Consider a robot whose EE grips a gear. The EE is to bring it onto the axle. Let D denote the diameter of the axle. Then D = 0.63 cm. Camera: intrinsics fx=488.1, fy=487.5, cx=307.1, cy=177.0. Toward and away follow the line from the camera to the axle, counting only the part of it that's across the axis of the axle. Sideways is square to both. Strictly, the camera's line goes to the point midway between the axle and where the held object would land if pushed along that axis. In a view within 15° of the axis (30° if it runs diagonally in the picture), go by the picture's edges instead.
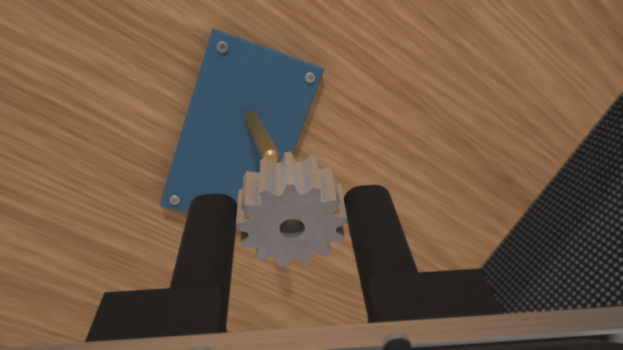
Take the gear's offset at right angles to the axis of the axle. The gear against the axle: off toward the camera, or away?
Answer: toward the camera
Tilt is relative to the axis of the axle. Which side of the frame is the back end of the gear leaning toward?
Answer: Left
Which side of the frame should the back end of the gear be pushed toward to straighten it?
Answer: Right
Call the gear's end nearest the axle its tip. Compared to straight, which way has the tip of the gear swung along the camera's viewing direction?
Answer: Toward the camera
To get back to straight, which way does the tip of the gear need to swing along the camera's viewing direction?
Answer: Away from the camera
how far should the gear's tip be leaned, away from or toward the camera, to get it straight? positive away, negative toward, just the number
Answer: +10°
